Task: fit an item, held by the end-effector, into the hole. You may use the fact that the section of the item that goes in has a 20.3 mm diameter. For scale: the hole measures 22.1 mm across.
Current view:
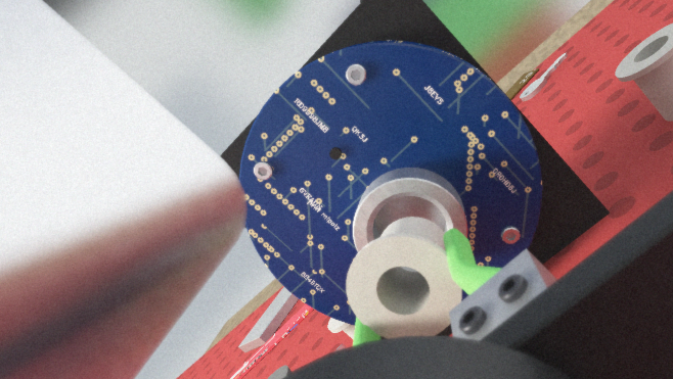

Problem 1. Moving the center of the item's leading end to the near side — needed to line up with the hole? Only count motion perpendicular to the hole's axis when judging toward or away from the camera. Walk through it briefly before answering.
Leading end at (414, 251), hole at (409, 233)
Gap along the axis ≈ 8.7 mm
Pushed straight in, it lands at (414, 238)
Its miss has a component of 5.0 px to the far side
Scale that way ≈ 3.13 px/mm
Offset = 5.0 / 3.13 = 1.6 mm
So: Yes

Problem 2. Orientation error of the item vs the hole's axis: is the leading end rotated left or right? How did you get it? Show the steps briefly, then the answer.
Leading end at (414, 251)
20 mm back along its center line: (405, 282)
If it were straight, that would be at (412, 285)
The difference has a component of 7.7 px left
At about 4.12 px/mm, that's 7.7 / 4.12 = 1.9 mm
Its tail end leans asin(1.9 / 20) = 5° that way, so its leading end points right
So: Right

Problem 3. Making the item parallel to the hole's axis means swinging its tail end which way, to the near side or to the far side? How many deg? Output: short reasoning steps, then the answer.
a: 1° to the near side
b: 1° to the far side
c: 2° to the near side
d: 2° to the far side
Leading end at (414, 251)
20 mm back along its center line: (405, 282)
If it were straight, that would be at (412, 285)
The difference has a component of 2.9 px to the near side
At about 3.64 px/mm, that's 2.9 / 3.64 = 0.8 mm
Its tail end leans asin(0.8 / 20) = 2° that way, so its leading end points to the far side
So: d

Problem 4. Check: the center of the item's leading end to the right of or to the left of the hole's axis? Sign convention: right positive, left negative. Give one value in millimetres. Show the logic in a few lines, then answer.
Leading end at (414, 251), hole at (409, 233)
Gap along the axis ≈ 8.7 mm
Pushed straight in, it lands at (414, 238)
Its miss has a component of 4.9 px right
Scale that way ≈ 3.41 px/mm
Offset = 4.9 / 3.41 = 1.4 mm
So: 1.4

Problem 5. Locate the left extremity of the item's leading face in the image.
(378, 248)

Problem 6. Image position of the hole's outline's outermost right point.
(447, 235)

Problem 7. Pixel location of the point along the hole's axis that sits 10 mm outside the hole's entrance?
(409, 247)

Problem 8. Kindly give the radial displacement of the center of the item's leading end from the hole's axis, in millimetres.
2.2
